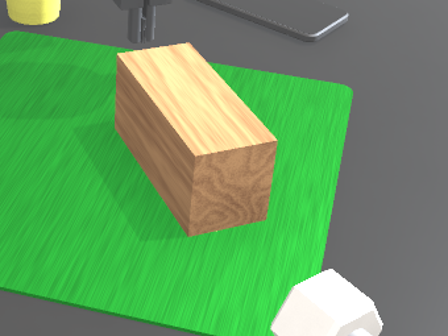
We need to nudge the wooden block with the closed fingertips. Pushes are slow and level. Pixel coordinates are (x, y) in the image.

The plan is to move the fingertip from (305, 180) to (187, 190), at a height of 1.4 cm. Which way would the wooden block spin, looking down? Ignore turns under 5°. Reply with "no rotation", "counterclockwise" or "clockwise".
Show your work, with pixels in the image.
In the image, it goes mostly left.
The center of mass is at (188, 133). Projected to the push's height, it's at (186, 154).
The push's line passes below the center of mass.
Pushing left, below the center of mass, turns it clockwise.
Answer: clockwise
